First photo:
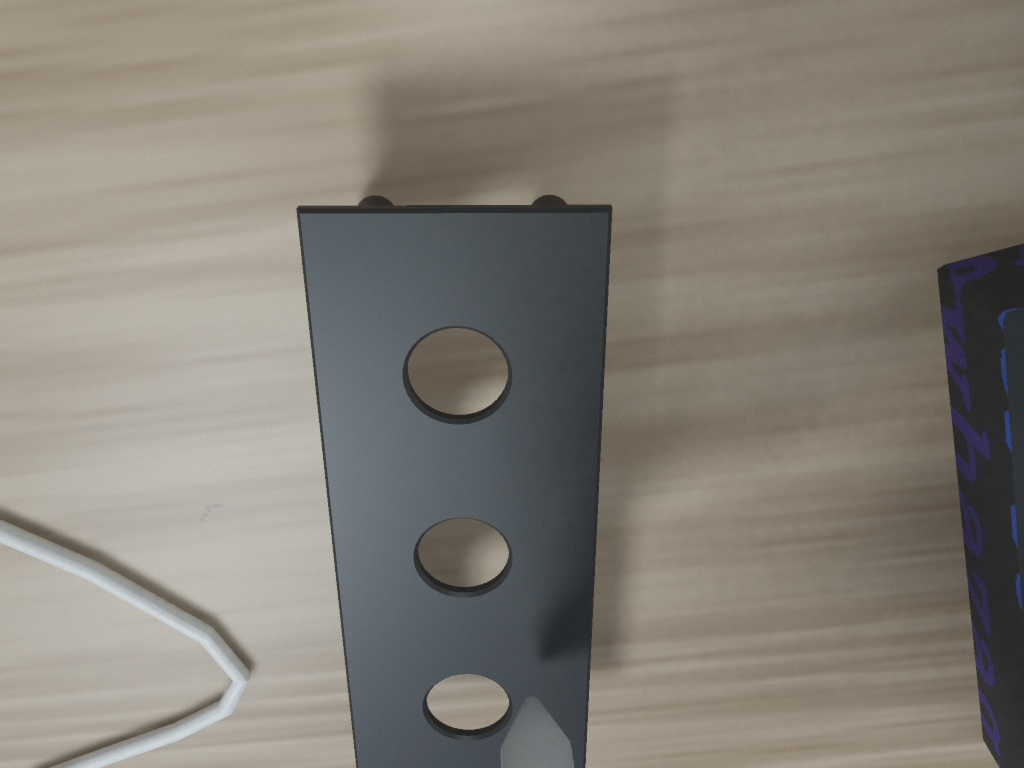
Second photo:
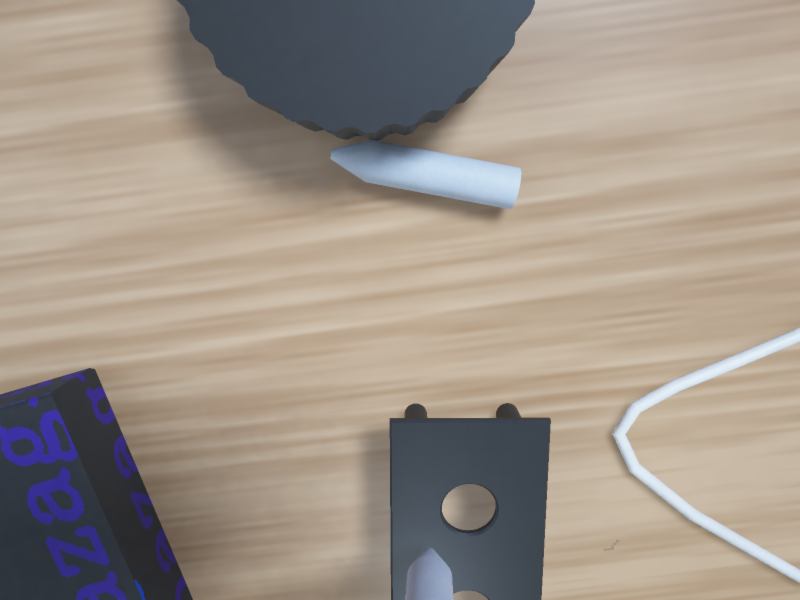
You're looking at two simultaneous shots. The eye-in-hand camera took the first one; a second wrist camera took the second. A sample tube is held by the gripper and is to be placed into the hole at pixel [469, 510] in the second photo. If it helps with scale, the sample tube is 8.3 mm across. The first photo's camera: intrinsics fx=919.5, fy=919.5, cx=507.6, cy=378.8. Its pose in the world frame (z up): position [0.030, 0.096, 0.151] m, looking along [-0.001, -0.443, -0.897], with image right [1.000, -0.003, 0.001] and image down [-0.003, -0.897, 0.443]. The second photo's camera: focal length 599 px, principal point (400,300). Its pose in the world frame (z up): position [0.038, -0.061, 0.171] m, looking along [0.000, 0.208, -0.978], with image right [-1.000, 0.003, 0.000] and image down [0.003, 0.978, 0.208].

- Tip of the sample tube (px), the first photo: (531,702)
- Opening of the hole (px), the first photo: (467,708)
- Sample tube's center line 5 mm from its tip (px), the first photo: (534,734)
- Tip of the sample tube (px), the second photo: (429,552)
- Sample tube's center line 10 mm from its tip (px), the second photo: (429,586)
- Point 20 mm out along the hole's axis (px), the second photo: (482,575)
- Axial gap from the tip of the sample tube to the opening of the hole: 5 mm
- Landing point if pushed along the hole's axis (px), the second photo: (428,537)
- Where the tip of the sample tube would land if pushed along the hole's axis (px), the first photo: (530,673)

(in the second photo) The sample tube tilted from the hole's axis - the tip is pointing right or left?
Right

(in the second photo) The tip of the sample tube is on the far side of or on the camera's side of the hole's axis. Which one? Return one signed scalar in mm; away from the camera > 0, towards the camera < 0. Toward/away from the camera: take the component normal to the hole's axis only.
5

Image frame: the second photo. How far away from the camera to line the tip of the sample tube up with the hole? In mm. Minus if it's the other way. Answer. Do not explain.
-5
